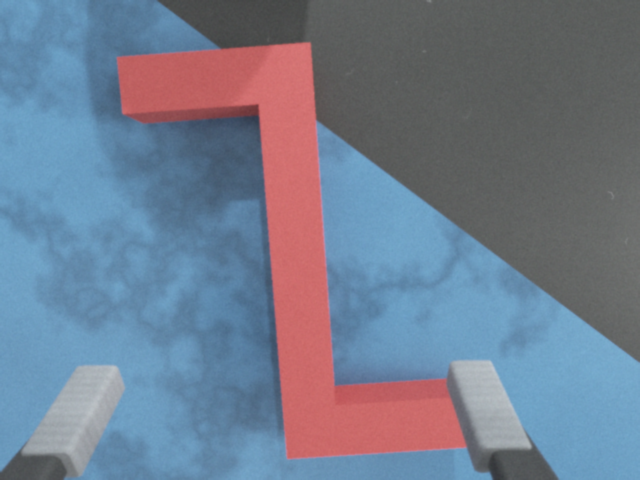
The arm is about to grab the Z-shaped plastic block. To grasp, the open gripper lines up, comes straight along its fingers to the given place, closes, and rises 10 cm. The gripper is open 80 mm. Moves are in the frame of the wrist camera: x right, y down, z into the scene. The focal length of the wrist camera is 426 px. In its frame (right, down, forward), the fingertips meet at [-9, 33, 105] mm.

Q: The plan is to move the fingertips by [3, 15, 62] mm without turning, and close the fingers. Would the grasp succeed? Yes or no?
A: No

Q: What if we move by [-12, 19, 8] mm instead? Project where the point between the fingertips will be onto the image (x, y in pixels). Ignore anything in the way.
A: [240, 438]

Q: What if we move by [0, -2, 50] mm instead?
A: [295, 324]
